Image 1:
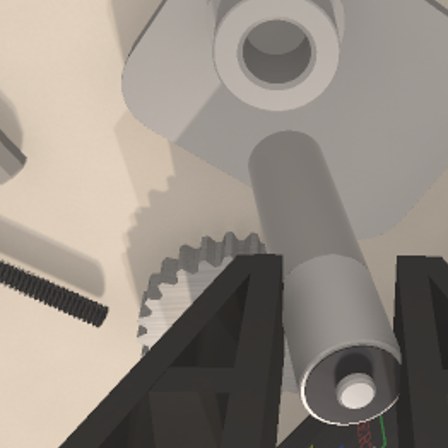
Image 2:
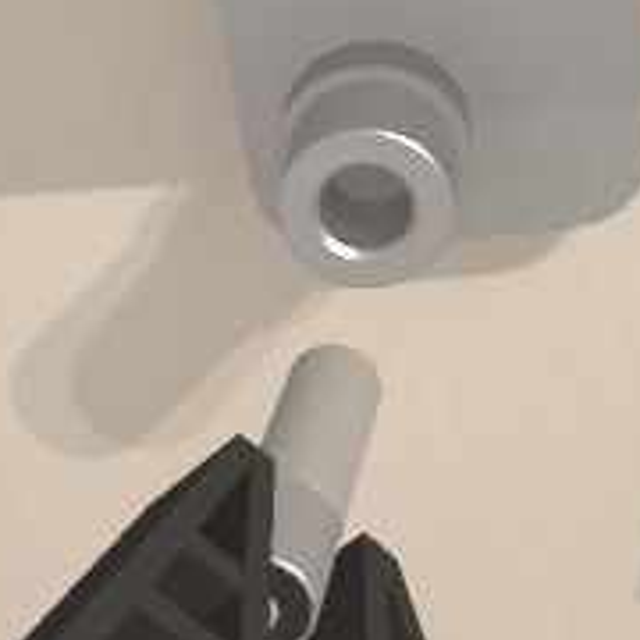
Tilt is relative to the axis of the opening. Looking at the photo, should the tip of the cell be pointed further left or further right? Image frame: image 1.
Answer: It should be pointed further right.
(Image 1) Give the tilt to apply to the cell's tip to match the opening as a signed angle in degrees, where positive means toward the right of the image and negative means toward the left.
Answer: +7°
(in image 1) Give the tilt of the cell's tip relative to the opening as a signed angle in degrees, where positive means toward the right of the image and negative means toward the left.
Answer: -7°
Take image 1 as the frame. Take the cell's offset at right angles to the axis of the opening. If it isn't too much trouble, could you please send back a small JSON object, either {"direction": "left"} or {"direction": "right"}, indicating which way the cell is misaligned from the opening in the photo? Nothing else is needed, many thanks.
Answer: {"direction": "right"}
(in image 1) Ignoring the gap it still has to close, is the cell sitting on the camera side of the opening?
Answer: Yes
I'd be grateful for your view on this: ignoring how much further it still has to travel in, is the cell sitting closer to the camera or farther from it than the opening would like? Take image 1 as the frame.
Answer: closer
